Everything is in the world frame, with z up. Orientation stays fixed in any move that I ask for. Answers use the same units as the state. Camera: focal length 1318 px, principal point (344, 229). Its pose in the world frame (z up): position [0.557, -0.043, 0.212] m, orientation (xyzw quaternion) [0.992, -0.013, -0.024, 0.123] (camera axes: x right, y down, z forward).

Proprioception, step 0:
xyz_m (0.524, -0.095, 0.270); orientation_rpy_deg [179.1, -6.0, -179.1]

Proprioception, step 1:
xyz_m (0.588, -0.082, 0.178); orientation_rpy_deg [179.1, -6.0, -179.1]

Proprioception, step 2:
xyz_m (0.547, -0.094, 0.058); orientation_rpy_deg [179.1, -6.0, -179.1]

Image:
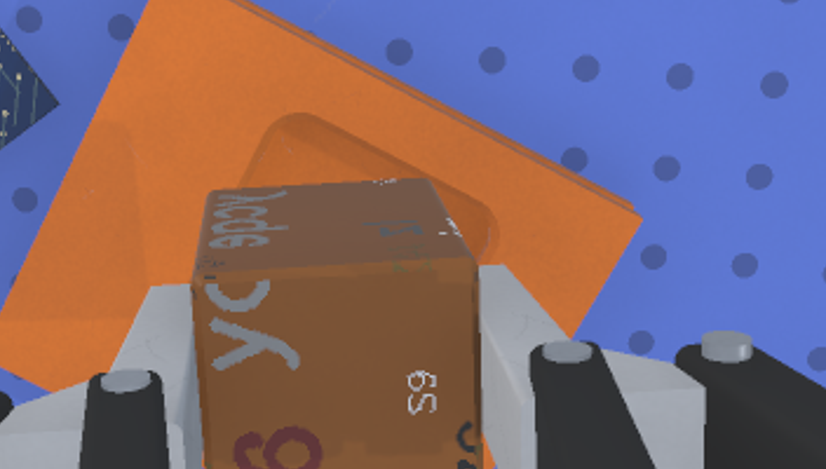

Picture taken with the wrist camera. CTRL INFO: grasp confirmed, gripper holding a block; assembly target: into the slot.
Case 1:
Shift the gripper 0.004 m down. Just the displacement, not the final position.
(0.000, 0.000, -0.004)
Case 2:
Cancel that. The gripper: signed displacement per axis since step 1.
(-0.041, -0.012, -0.120)
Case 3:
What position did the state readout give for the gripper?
(0.547, -0.094, 0.058)
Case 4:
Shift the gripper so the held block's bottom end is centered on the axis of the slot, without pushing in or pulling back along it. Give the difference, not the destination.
(0.000, -0.005, 0.000)
